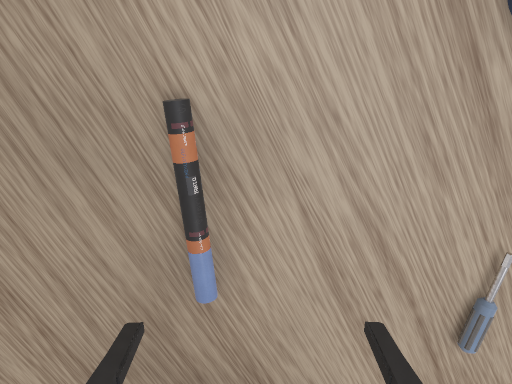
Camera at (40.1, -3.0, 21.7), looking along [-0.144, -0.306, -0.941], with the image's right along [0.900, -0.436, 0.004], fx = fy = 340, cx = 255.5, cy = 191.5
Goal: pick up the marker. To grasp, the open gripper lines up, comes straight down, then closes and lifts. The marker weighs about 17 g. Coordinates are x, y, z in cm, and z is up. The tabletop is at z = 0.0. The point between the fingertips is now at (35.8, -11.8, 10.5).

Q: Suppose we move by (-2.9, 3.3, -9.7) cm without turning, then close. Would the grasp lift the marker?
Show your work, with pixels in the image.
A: Open fingertips: (123, 201) and (260, 201)
Their height above the table: 0.8 cm
Way in: clear.
The fingers overlap it by 0.8 cm from their tips.
Width at the pads: 1.6 cm
Once gripped, the pads press on it about 5° from head-on.
Weight: about 17 g
Center of mass: (193, 208), 0.6 cm horizontally from the middle of where it's gripped
The pads can hold that.
Answer: Yes.
